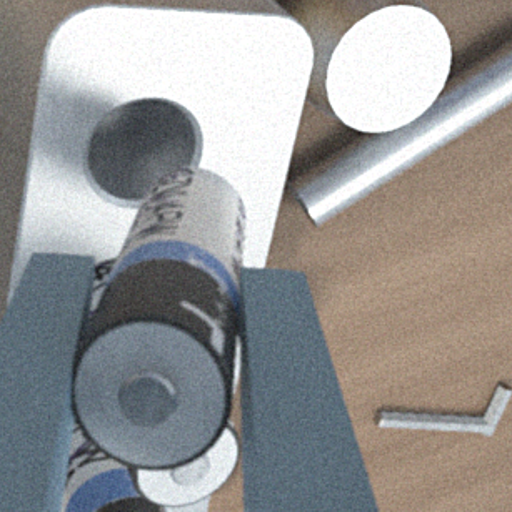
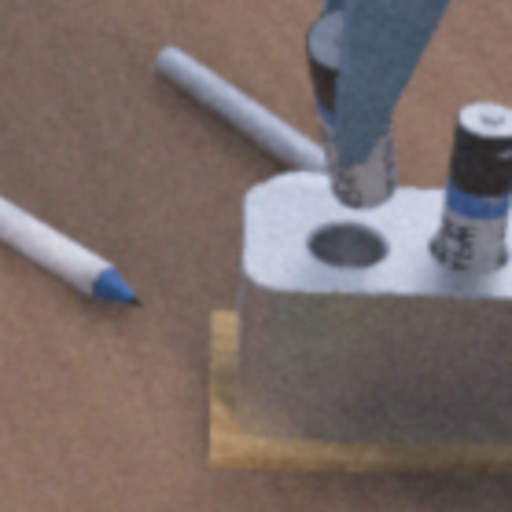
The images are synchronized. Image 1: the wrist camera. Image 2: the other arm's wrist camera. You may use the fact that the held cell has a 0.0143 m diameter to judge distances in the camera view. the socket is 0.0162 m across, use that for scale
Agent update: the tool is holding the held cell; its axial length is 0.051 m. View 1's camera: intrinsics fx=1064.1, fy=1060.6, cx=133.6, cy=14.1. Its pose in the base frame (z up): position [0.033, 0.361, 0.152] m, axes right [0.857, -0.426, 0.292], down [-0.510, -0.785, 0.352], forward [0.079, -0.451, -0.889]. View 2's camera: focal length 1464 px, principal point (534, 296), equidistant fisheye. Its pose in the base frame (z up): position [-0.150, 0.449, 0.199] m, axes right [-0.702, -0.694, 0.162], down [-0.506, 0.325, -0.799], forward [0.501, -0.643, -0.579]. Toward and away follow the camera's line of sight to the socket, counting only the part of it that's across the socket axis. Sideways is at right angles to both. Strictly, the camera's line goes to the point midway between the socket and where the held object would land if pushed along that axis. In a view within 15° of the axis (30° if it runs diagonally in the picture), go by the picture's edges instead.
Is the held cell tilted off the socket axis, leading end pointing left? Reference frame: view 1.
no
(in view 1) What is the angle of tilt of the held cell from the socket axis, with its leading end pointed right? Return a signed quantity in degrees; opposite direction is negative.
13
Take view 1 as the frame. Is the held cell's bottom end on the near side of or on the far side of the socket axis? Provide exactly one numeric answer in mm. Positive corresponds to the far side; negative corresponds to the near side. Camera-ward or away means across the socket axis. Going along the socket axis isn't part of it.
3.3
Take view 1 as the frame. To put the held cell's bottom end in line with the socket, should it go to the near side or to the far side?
near side
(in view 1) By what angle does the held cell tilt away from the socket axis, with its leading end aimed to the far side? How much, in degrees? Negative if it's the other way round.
26
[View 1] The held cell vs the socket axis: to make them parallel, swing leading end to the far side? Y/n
no
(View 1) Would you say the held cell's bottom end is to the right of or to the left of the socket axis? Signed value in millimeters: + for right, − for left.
0.7
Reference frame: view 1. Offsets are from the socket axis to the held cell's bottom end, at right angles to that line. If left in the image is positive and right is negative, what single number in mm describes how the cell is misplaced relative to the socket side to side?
-0.7 mm
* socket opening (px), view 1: (144, 153)
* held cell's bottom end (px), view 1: (192, 218)
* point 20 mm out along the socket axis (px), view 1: (192, 228)
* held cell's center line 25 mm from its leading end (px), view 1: (175, 287)
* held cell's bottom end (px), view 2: (363, 182)
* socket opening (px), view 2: (348, 244)
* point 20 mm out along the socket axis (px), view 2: (357, 164)
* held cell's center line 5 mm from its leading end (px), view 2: (362, 169)
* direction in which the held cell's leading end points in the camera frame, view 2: [-0.03, 0.44, 0.90]
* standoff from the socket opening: 14.1 mm
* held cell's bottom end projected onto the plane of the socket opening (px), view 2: (357, 237)
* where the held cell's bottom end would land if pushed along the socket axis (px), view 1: (159, 167)
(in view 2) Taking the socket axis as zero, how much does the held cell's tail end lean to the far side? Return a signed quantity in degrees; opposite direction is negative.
-28
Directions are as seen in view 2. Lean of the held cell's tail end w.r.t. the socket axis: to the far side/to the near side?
near side
